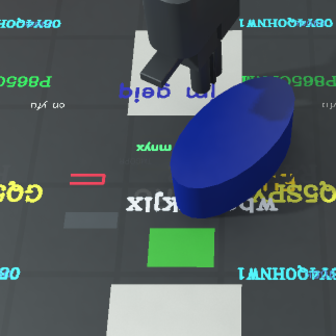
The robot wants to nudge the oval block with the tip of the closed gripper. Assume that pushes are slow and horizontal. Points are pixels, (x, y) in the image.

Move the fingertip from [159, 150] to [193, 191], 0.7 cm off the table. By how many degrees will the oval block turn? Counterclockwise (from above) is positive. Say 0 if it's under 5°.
25
